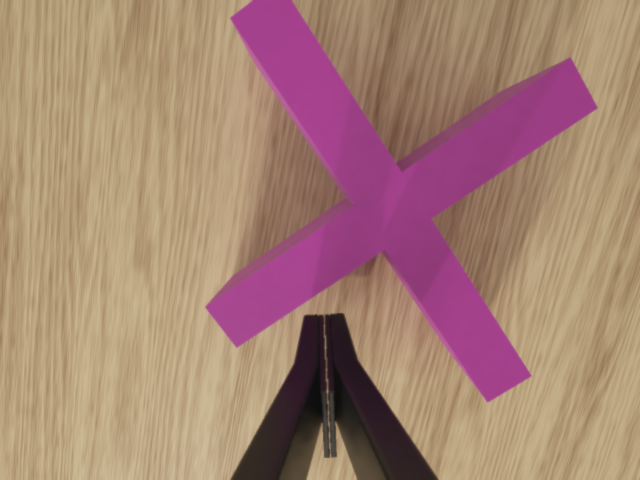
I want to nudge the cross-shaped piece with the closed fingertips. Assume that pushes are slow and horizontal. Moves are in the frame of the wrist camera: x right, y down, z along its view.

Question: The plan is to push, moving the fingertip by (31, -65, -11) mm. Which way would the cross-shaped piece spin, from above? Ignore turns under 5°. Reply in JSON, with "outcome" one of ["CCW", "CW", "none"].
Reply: {"outcome": "CCW"}
